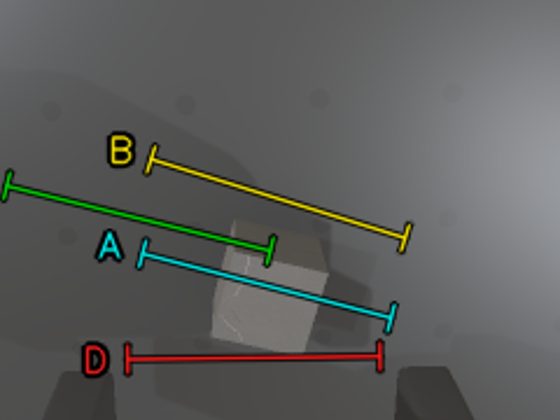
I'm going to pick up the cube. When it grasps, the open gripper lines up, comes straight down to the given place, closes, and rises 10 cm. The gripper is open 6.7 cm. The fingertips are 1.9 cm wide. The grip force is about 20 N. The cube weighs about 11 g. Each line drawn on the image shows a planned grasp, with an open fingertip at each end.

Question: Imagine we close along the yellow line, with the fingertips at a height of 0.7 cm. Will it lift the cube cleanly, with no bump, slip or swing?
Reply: No
